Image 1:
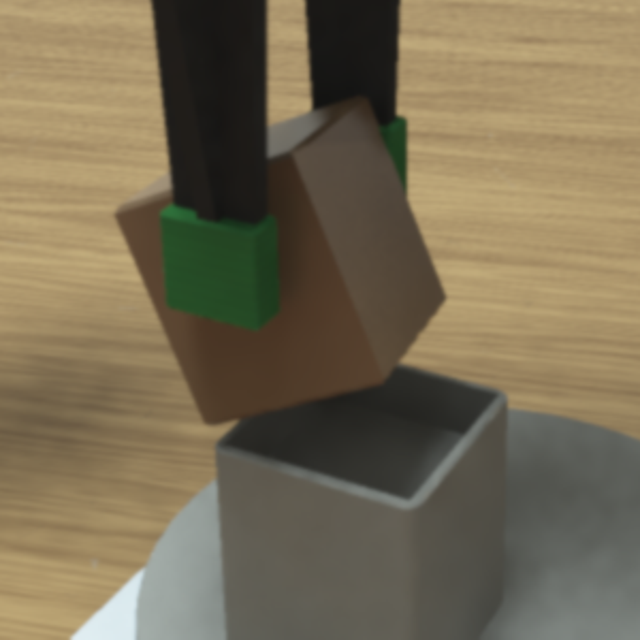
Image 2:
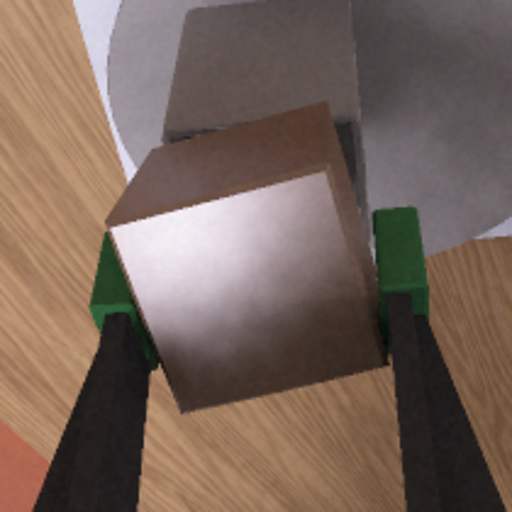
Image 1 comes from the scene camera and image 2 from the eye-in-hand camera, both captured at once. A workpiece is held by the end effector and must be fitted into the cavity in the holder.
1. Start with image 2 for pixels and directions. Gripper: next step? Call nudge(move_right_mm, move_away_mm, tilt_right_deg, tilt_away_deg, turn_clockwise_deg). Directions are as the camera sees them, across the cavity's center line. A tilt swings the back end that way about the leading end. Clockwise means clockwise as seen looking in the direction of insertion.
nudge(1.1, 5.2, 3, 24, 10)

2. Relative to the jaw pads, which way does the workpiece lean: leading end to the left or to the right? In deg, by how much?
left, 1 deg

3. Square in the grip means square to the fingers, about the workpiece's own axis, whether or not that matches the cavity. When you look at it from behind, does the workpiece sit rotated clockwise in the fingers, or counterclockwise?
counterclockwise
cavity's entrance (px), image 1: (364, 418)
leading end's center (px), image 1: (331, 363)
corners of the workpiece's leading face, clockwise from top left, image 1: (287, 346), (442, 305), (383, 383), (213, 425)
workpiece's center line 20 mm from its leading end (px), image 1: (280, 241)
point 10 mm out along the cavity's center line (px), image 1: (363, 360)
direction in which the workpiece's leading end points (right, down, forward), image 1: [0.36, 0.92, 0.16]
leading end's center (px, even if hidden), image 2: (265, 207)
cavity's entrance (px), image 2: (271, 197)
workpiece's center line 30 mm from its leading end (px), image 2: (251, 284)
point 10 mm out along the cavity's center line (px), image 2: (270, 238)
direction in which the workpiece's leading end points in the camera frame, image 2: [-0.04, -0.24, 0.97]
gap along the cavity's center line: 8 mm
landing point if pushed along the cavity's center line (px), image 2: (266, 174)
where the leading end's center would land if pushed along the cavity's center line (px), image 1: (332, 410)
